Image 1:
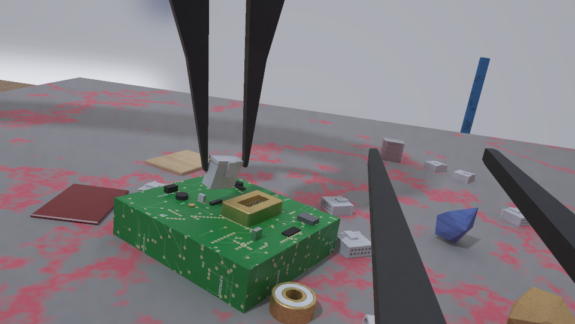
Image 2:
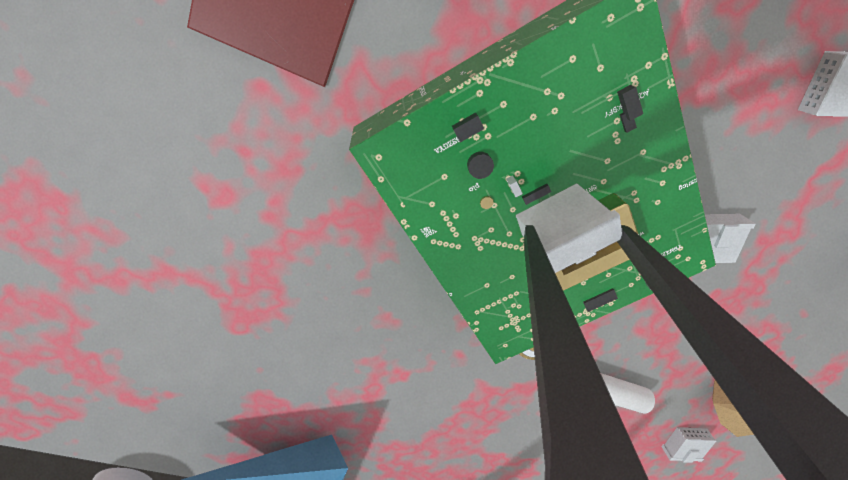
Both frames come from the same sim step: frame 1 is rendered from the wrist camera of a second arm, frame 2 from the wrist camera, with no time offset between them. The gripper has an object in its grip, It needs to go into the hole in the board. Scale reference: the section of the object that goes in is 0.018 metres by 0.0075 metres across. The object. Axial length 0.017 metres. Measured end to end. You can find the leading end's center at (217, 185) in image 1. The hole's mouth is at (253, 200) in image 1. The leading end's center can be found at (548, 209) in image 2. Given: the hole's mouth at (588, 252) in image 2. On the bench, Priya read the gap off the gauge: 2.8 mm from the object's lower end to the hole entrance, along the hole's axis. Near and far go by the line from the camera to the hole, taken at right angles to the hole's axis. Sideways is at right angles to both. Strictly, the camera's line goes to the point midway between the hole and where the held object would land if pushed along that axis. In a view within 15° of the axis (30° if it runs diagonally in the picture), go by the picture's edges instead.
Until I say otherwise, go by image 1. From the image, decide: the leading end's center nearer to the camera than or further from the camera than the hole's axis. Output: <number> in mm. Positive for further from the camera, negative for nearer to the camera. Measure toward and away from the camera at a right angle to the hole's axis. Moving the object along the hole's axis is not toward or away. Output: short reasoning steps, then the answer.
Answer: Image 1: leading end at (217, 185), hole at (253, 200)
Image 2: leading end at (548, 209), hole at (588, 252)
Let g be the gap along the axis, d the offset away from image 1's camera, and s the offset to the right in image 1
s ≈ -20.4 mm
In image 1 it looks 5.8 mm out along the axis: 0.93 g + 0.38 d + 0.02 s = 5.8
In image 2 it looks -1.4 mm across the axis (right is positive): 0.88 d + 0.47 s = -1.4
Solving: g = 2.9 mm, d = 9.3 mm
Final answer: 9.3
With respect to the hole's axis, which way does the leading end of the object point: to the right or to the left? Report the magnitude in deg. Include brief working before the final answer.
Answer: Leading end at (217, 185)
10 mm back along its center line: (223, 169)
If it were straight, that would be at (219, 169)
The difference has a component of 3.9 px to the right
At about 1.83 px/mm, that's 3.9 / 1.83 = 2.1 mm
Its back end leans asin(2.1 / 10) = 12° that way, so its leading end points to the left
Final answer: left, 12°
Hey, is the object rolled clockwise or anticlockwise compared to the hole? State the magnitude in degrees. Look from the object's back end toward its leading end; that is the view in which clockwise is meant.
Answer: clockwise, 5°
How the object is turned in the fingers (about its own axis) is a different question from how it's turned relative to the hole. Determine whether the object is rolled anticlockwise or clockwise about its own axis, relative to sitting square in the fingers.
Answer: anticlockwise
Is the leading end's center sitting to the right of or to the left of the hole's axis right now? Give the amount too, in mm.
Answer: left, 20.4 mm
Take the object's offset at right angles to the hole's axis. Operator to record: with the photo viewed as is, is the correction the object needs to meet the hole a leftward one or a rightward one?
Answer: Rightward
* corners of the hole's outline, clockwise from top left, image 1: (236, 202), (258, 194), (269, 199), (248, 207)
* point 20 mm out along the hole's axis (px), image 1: (258, 166)
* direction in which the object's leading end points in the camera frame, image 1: [-0.35, 0.90, 0.26]
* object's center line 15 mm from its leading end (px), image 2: (579, 240)
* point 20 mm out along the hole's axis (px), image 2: (620, 293)
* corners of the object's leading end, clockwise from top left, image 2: (515, 214), (576, 182), (580, 204), (521, 234)
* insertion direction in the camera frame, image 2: [-0.09, -0.50, 0.86]
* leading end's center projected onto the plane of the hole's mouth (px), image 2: (545, 204)
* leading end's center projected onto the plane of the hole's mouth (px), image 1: (217, 190)
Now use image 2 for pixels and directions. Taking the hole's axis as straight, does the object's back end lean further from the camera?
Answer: yes
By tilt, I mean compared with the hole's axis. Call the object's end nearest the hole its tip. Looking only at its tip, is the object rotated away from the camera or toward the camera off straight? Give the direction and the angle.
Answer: Toward the camera, 11°
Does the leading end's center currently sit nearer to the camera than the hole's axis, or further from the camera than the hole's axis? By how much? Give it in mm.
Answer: nearer, 22.4 mm
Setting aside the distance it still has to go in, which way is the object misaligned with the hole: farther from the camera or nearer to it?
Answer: Nearer
